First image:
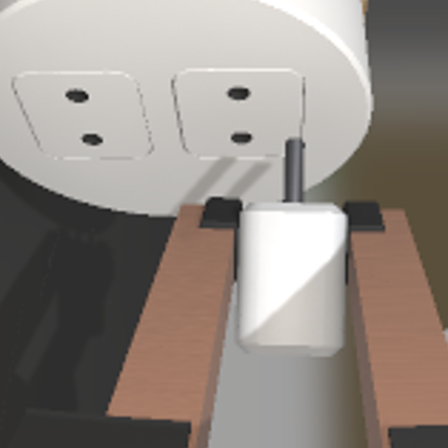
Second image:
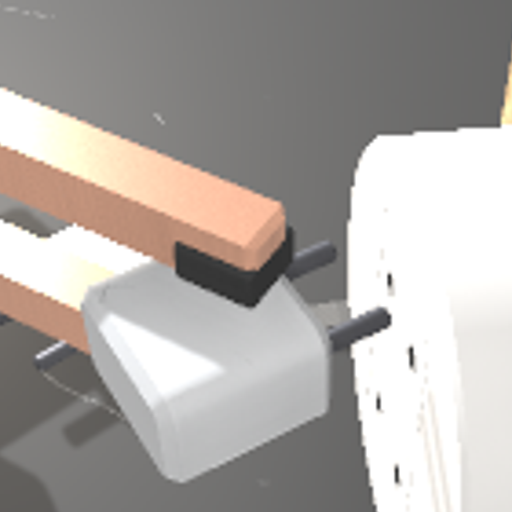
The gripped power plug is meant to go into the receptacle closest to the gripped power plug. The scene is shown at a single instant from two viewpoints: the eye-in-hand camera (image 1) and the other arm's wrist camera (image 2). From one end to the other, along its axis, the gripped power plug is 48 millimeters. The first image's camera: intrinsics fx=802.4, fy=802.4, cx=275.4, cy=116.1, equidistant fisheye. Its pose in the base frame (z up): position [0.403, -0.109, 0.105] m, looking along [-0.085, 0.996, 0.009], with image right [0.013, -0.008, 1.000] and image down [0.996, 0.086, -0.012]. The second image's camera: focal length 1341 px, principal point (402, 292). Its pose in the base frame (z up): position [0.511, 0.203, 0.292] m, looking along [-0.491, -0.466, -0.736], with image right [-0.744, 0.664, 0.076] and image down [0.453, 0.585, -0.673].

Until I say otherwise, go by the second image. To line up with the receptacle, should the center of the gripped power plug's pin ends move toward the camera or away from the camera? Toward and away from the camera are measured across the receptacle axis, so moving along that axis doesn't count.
Away
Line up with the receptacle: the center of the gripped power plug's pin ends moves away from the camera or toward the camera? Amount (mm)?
Away, 9.9 mm
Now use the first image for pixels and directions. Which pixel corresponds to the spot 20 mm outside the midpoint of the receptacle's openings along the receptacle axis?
(239, 189)
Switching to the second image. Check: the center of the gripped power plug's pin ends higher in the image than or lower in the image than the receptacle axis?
Higher
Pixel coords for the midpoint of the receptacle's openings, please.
(401, 320)
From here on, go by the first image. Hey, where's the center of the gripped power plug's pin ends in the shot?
(294, 148)
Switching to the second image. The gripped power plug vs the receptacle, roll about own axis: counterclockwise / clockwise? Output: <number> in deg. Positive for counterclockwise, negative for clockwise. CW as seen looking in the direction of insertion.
0
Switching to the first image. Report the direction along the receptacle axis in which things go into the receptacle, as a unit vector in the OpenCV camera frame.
[-0.01, -0.83, 0.56]
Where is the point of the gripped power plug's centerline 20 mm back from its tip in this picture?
(291, 232)
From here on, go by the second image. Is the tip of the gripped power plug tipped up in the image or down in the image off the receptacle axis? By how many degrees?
Up, 17°
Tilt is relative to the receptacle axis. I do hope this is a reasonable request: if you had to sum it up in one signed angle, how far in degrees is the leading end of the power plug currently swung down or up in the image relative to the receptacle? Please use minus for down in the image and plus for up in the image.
+17°
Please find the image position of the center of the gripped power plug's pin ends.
(359, 281)
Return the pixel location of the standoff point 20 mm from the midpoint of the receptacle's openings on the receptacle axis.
(298, 332)
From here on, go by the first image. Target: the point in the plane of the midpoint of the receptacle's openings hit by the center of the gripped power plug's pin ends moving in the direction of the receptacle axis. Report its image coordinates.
(293, 116)
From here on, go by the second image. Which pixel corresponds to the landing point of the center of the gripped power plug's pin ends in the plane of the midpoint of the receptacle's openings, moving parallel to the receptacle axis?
(406, 276)
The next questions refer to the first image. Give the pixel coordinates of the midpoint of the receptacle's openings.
(240, 116)
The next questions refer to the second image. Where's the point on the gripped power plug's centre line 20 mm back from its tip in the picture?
(264, 324)
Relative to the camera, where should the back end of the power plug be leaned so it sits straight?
Away from the camera
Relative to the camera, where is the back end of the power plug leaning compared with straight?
Toward the camera
